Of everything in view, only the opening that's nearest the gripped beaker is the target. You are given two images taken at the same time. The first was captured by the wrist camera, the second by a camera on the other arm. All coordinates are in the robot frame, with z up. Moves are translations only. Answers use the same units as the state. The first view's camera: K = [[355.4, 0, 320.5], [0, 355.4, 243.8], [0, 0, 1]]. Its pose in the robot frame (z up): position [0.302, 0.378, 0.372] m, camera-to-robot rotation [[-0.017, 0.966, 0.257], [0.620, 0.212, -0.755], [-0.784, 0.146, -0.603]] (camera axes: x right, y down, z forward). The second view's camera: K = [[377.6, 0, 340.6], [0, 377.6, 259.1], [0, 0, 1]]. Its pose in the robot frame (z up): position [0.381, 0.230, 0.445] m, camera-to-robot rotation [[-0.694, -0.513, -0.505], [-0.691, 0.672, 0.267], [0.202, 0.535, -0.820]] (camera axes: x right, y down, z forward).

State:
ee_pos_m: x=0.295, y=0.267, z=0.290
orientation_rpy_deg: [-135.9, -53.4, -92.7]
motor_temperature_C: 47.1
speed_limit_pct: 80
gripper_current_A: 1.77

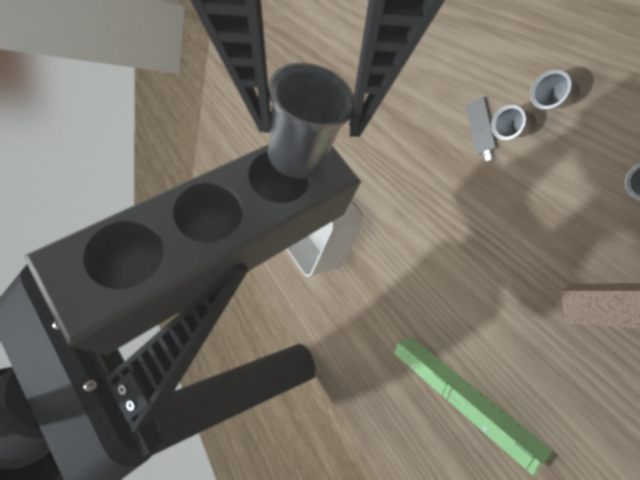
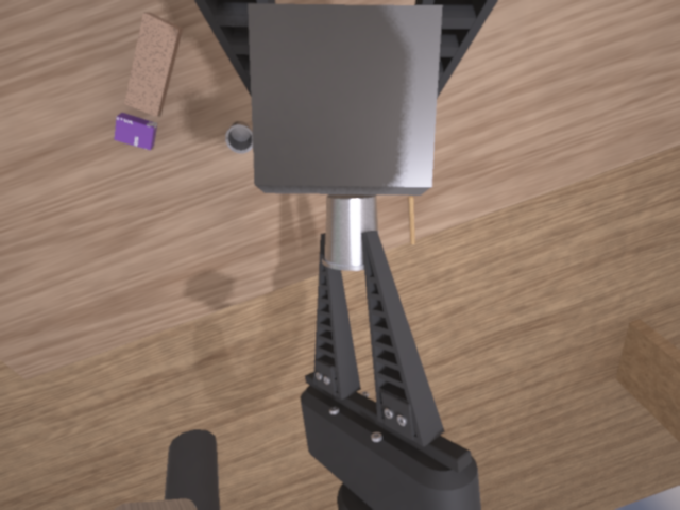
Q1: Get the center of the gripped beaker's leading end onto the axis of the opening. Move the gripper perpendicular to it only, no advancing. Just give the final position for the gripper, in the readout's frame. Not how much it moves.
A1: x=0.301, y=0.268, z=0.298
